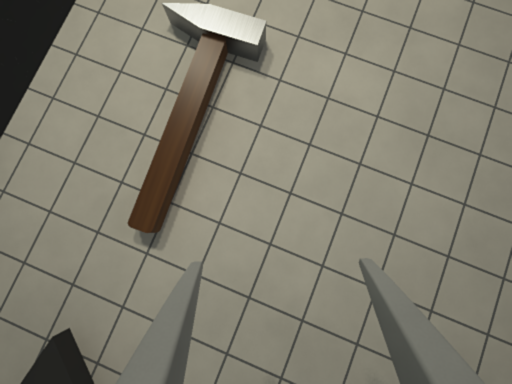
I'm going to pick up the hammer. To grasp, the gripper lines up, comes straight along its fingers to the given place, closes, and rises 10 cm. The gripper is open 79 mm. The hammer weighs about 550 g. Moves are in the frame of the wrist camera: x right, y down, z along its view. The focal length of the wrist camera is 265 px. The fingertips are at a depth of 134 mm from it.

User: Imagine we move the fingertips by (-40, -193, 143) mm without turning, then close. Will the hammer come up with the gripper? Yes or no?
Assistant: Yes
